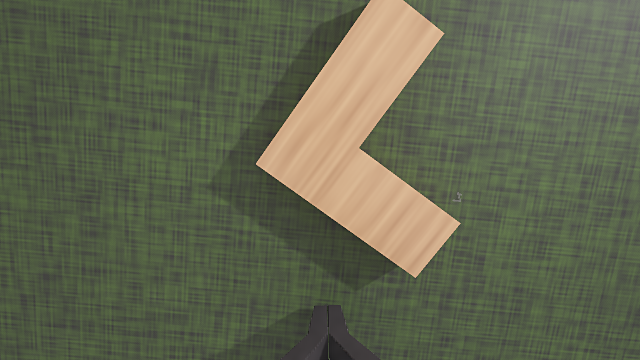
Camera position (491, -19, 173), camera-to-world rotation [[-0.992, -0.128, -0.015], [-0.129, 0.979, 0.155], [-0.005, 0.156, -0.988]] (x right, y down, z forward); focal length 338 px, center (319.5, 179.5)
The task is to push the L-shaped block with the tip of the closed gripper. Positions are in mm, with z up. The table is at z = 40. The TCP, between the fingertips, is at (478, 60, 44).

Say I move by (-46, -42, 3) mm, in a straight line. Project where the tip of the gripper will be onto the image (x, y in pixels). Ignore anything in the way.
(461, 241)

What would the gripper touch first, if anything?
The L-shaped block
